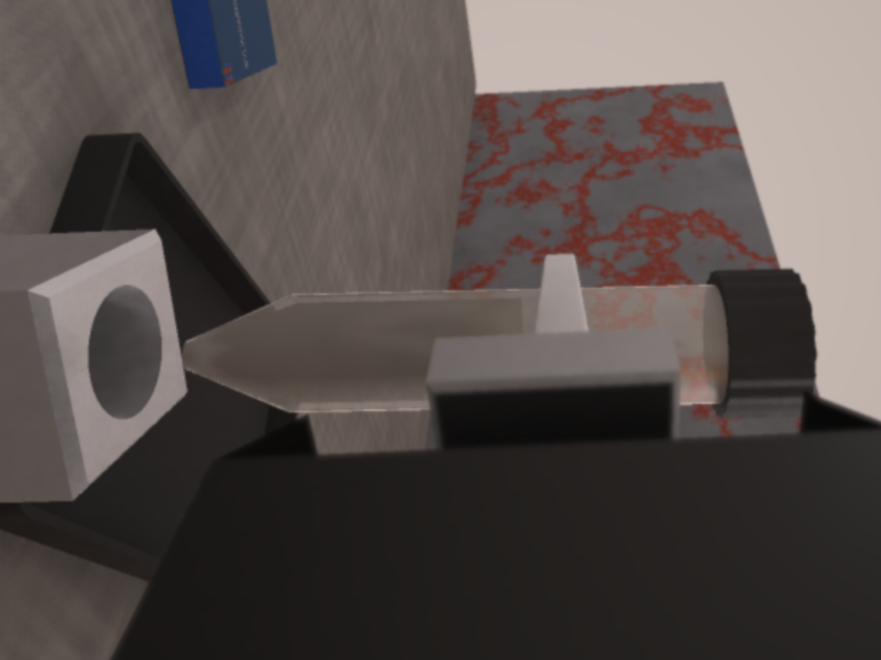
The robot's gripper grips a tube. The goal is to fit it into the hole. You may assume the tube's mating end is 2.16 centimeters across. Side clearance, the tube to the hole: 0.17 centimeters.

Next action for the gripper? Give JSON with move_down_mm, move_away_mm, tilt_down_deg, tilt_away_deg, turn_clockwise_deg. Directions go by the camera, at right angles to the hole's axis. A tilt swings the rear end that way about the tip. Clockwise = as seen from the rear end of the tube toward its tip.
{"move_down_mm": -1.1, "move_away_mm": 1.7, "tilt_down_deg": -1, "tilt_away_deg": -2, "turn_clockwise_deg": 0}
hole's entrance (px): (127, 351)
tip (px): (188, 355)
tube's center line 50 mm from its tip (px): (459, 349)
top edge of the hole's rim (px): (129, 285)
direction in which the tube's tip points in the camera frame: [-1.00, 0.02, 0.01]
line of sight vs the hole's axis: 60°
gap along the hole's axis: 12 mm
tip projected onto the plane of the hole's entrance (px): (122, 357)
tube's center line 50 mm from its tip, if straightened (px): (457, 345)
